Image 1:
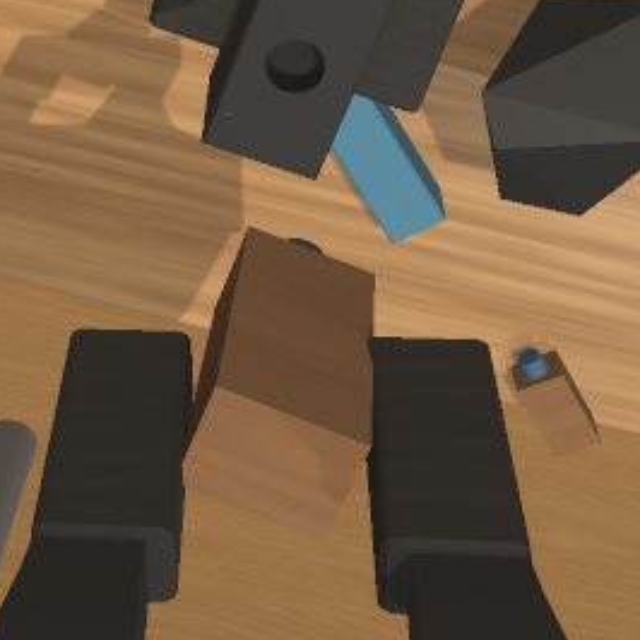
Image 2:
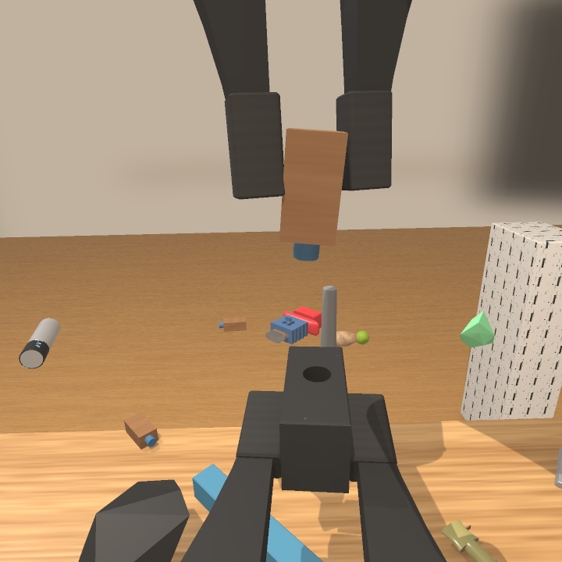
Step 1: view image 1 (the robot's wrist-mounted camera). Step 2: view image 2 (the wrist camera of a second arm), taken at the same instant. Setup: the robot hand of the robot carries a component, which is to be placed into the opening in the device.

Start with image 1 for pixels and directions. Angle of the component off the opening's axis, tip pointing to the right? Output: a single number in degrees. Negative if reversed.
+4

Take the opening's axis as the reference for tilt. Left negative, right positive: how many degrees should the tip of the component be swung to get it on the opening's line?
-4°

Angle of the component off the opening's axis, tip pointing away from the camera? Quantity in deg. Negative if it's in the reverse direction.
+3

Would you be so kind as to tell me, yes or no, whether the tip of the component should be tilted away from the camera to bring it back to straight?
No

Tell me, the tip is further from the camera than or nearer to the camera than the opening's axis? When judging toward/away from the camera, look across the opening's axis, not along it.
further

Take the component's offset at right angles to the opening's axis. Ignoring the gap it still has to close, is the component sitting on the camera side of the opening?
No
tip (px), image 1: (297, 264)
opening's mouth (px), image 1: (295, 66)
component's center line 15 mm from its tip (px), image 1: (285, 352)
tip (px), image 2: (305, 257)
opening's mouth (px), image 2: (316, 374)
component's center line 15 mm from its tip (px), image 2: (311, 197)
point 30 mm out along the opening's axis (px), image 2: (317, 263)
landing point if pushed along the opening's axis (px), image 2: (306, 358)
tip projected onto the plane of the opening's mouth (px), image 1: (295, 125)

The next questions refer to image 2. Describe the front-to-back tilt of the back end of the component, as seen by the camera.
Leaning toward the camera
